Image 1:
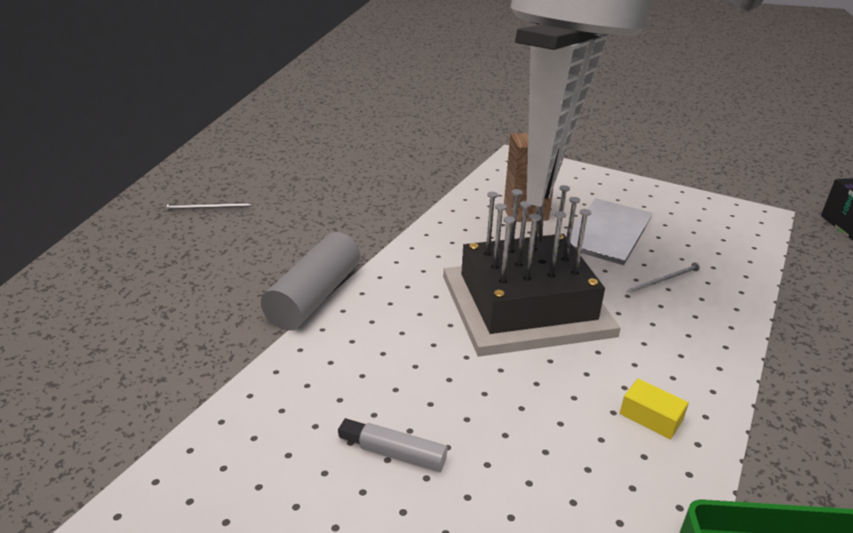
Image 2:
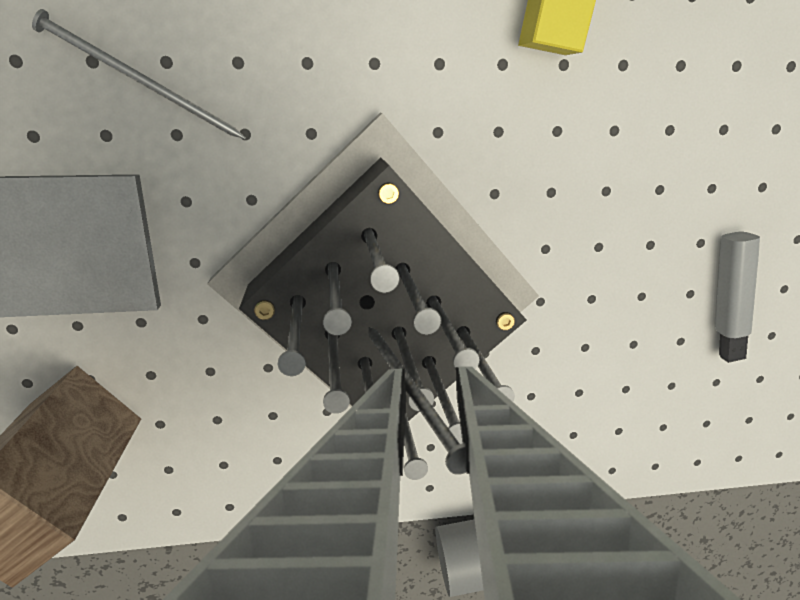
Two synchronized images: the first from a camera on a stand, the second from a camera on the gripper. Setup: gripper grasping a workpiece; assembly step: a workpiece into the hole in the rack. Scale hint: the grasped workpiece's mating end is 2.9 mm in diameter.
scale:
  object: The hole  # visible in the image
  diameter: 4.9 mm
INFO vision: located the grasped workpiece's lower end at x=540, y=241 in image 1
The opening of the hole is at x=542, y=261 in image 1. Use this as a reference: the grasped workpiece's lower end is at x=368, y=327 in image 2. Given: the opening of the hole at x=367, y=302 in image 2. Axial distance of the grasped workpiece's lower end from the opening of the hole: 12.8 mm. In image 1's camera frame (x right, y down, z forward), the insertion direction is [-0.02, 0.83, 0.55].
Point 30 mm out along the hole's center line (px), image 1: x=548, y=218
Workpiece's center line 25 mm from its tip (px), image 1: x=540, y=209
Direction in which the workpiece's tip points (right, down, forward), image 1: [0.10, 0.73, 0.68]
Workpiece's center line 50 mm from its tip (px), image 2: x=436, y=423
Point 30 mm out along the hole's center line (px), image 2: x=376, y=343
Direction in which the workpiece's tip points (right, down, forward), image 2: [-0.33, -0.37, 0.87]
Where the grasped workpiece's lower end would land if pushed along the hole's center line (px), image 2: x=365, y=311
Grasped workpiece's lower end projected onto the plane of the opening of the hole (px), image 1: x=537, y=259
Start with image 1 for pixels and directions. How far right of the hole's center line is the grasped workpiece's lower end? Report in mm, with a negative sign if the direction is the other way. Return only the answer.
-2.7
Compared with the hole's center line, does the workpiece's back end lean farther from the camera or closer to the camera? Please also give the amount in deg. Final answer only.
Closer, 11 deg
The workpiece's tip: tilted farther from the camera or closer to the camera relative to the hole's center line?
Farther
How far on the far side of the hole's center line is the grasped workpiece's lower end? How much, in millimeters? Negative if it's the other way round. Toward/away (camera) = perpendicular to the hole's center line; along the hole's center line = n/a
1.4
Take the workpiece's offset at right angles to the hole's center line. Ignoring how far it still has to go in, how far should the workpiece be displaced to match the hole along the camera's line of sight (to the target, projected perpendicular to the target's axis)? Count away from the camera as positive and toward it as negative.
-1.4 mm
